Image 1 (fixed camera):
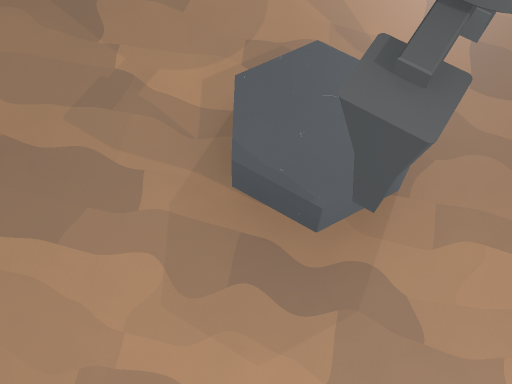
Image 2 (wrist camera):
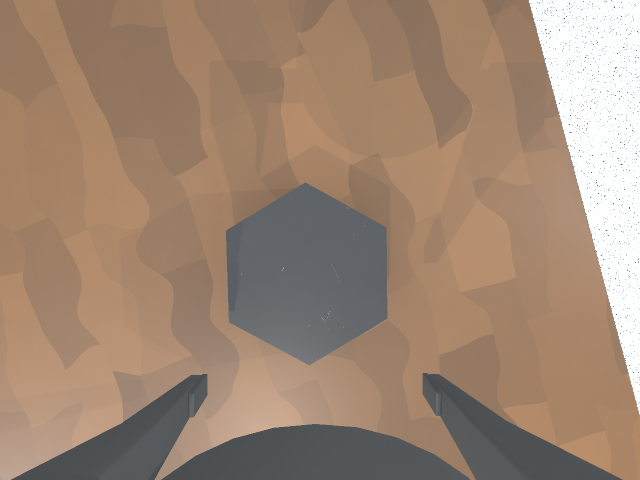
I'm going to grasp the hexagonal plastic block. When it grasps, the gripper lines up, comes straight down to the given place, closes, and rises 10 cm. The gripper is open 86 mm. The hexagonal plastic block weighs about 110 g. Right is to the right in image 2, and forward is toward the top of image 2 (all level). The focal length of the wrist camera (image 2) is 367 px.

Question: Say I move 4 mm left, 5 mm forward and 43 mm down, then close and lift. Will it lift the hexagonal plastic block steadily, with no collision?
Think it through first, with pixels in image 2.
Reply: Open fingertips: (224, 336) and (390, 336)
Their height above the table: 13 mm
Way in: clear.
The fingers overlap it by 12 mm from their tips.
They meet a corner or a slope.
That's too steep for friction to hold.
Answer: No

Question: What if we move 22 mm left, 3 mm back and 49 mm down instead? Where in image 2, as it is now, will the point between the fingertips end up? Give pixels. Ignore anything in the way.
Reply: (274, 349)

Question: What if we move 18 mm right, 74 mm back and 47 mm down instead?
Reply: (349, 478)

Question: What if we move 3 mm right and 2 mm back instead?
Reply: (323, 388)
